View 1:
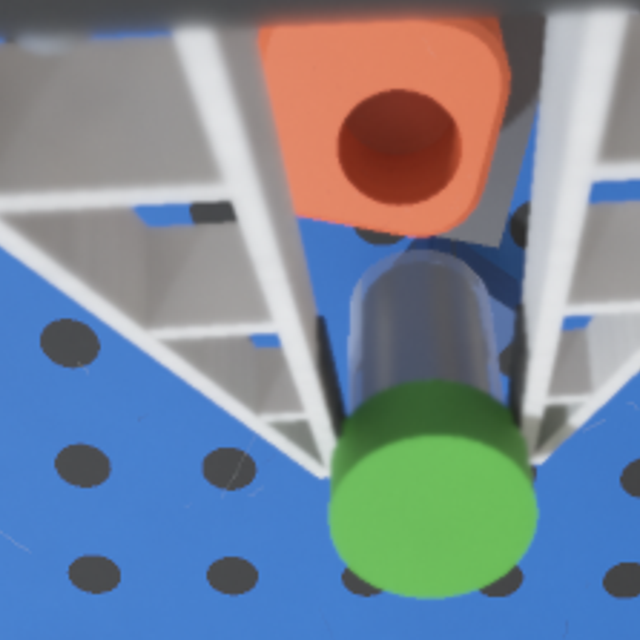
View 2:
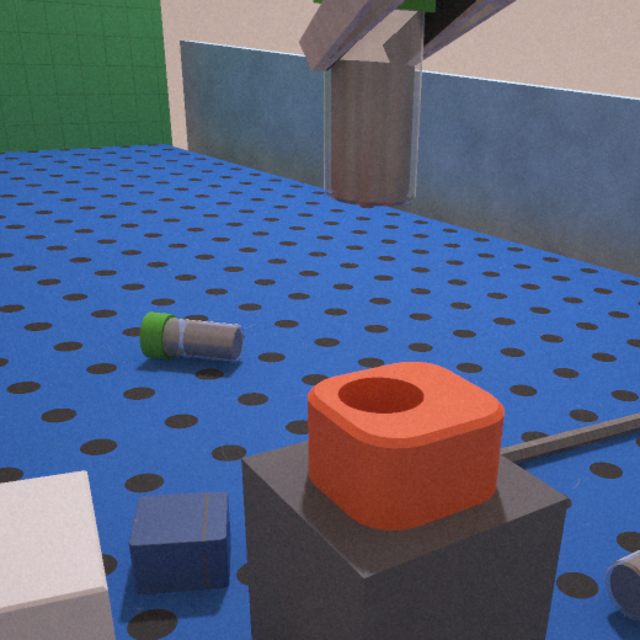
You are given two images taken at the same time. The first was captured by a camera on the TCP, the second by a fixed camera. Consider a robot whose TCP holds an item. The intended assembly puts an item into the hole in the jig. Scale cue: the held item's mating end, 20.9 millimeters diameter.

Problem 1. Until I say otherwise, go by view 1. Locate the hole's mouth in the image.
[399, 149]

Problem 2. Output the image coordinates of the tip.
[420, 308]

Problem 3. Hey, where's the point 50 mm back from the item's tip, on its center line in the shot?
[433, 518]

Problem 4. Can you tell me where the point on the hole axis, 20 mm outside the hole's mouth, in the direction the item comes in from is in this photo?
[402, 199]

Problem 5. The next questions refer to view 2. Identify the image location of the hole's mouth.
[381, 394]

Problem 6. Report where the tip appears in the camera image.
[370, 197]

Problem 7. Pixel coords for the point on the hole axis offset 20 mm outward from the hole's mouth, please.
[383, 320]

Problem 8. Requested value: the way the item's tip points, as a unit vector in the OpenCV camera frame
[-0.07, 0.89, 0.46]

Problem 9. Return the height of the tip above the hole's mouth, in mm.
49.0 mm

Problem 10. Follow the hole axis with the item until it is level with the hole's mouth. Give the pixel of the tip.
[365, 392]

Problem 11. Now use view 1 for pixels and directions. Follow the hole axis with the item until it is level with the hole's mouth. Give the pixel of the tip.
[411, 169]

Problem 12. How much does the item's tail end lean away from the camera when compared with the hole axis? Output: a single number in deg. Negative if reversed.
0

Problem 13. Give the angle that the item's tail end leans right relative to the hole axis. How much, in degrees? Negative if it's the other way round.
0

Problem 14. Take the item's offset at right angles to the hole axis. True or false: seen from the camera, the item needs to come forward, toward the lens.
True

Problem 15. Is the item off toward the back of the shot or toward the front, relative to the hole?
Toward the back
